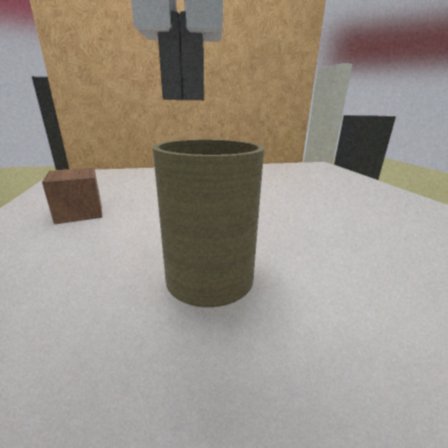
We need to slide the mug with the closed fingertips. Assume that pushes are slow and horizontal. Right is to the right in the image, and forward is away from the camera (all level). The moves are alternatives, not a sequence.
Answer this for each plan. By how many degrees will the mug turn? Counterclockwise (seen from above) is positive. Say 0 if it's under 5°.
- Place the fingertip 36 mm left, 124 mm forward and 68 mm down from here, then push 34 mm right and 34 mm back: -16
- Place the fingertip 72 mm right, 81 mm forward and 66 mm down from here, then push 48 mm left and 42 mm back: -35
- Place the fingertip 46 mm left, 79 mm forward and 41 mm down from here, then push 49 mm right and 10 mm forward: -28
